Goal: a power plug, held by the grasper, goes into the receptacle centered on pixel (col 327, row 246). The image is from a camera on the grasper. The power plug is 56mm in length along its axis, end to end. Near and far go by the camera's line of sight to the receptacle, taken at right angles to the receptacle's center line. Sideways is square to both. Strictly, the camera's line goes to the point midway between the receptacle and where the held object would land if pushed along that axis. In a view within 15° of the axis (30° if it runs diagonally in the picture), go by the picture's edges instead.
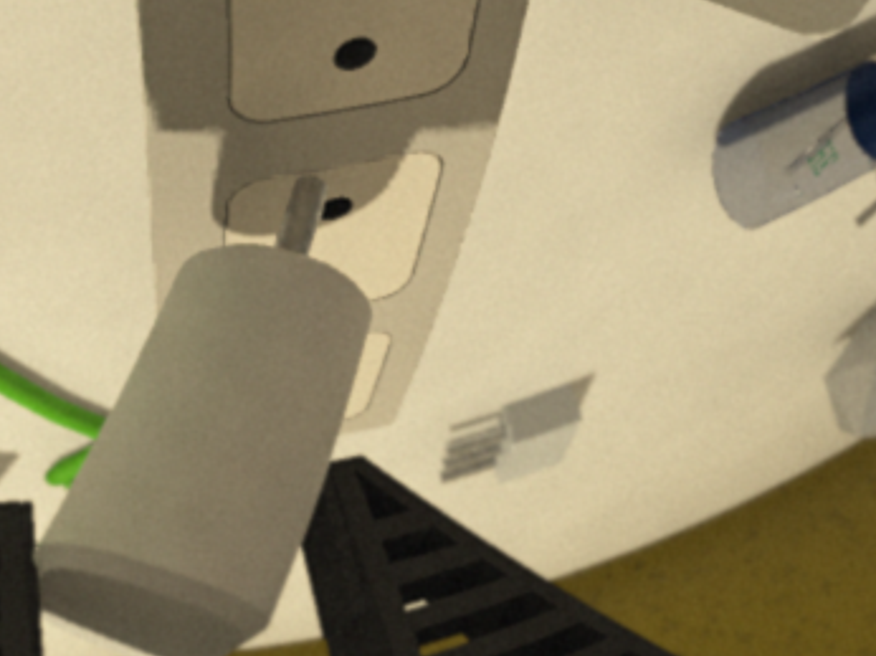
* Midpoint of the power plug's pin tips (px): [294, 227]
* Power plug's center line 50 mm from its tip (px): [154, 573]
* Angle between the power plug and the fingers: 30 degrees
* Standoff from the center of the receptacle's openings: 6.9 mm
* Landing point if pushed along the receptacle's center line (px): [285, 187]
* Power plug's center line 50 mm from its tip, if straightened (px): [360, 587]
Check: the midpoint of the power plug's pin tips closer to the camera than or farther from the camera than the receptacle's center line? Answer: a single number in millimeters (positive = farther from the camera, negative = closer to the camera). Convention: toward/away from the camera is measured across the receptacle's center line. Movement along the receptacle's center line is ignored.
-17.6
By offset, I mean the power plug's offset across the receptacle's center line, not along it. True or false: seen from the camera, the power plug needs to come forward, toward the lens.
False
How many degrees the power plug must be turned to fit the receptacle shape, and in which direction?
10° counterclockwise
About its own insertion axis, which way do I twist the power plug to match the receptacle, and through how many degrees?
Counterclockwise, through 10 degrees.
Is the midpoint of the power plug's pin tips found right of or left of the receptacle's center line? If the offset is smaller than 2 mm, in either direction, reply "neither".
Left
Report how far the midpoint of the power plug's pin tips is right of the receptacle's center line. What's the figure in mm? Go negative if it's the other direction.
-3.9
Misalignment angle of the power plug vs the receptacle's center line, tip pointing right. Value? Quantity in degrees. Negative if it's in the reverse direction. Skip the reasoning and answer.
23
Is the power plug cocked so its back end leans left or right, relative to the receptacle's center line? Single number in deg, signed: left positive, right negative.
23
